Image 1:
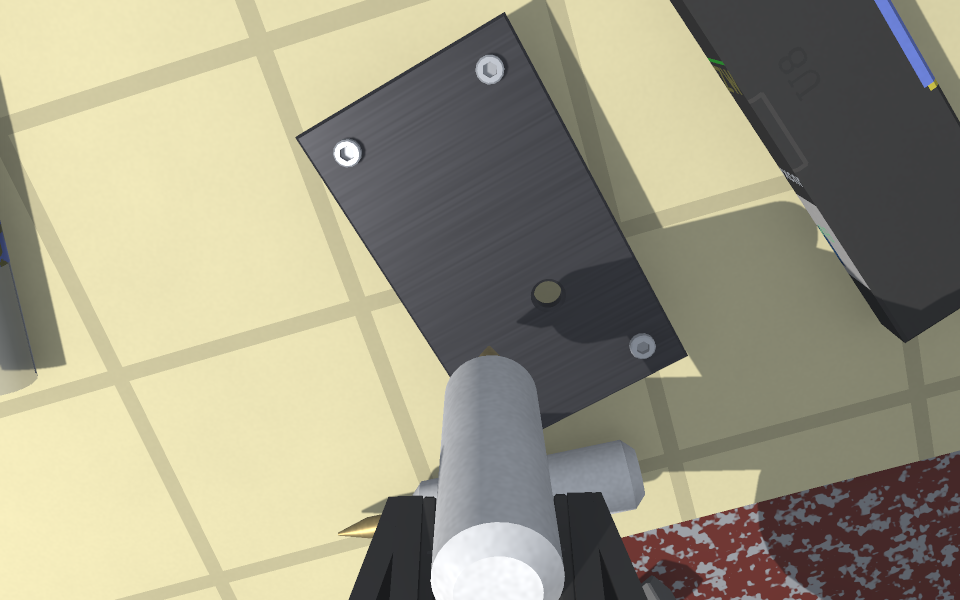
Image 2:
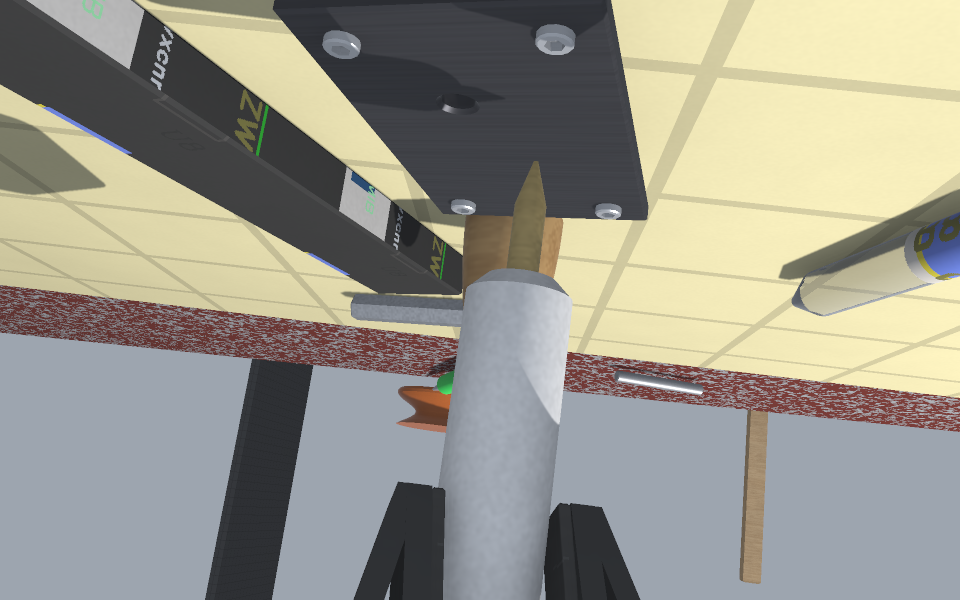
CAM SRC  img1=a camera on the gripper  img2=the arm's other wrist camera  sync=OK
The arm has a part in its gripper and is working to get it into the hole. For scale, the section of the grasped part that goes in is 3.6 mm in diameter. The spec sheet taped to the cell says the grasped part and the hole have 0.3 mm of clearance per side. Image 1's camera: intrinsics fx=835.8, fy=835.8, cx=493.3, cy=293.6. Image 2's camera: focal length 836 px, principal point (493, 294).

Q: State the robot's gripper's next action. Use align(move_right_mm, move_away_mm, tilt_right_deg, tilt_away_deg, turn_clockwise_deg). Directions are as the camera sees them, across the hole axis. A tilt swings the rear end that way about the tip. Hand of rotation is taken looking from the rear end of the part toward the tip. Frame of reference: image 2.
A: align(-10.0, 3.2, 0, 0, 0)
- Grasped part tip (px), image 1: (489, 347)
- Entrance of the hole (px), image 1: (548, 295)
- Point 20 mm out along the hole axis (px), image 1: (559, 347)
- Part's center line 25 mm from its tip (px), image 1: (492, 431)
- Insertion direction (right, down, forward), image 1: [-0.01, -0.33, 0.94]
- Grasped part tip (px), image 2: (536, 161)
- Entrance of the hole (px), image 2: (457, 104)
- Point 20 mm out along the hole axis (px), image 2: (434, 262)
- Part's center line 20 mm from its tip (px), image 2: (515, 330)
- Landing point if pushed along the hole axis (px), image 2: (542, 103)
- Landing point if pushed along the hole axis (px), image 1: (488, 328)
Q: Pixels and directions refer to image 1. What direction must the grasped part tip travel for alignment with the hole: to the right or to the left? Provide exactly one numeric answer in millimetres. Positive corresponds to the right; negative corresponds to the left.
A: 9.7
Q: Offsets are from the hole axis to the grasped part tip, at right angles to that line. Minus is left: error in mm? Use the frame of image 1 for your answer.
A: -9.7 mm
